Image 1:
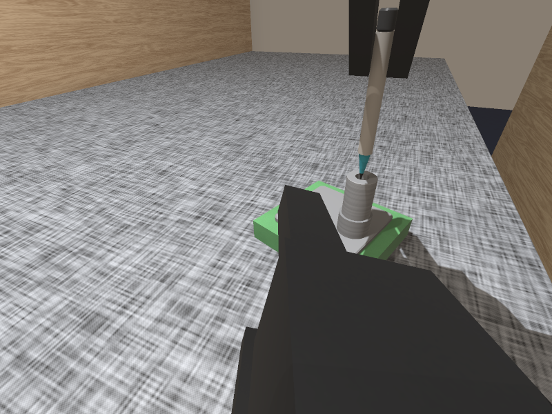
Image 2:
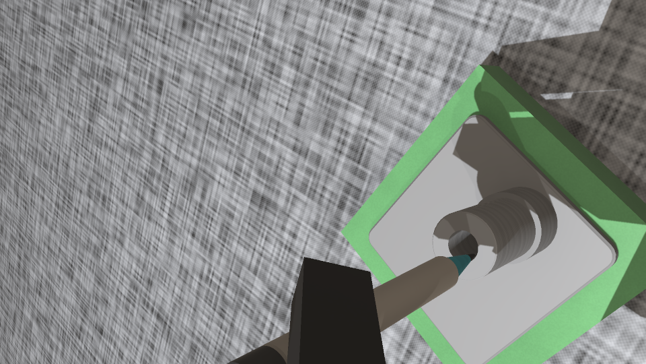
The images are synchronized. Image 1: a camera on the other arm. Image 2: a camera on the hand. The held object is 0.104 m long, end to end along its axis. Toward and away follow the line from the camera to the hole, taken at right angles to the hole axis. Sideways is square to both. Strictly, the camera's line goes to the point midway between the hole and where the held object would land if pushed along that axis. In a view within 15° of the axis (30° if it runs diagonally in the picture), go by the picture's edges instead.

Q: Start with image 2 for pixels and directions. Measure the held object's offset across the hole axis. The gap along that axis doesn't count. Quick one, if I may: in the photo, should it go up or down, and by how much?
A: Up, 3.9 mm
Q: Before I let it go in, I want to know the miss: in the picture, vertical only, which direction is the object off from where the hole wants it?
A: Down
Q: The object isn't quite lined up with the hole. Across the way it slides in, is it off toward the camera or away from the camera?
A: toward
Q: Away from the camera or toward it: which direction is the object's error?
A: Toward the camera.
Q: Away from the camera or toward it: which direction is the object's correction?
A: Away from the camera.
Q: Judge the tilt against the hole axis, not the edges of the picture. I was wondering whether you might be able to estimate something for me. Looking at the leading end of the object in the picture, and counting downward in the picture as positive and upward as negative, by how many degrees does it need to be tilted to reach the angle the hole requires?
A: +2°
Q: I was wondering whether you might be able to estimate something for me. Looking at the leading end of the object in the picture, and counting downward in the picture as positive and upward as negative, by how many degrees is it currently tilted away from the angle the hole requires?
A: -2°
